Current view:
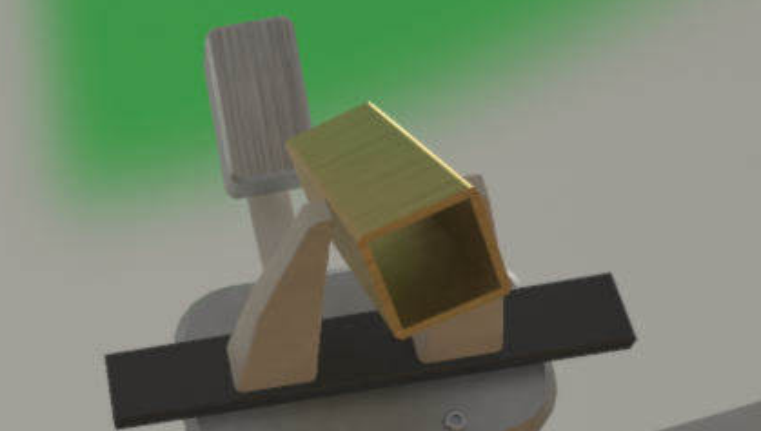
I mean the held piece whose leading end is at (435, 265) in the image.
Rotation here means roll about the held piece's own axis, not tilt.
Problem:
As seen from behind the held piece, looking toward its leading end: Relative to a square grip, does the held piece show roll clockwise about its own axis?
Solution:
yes
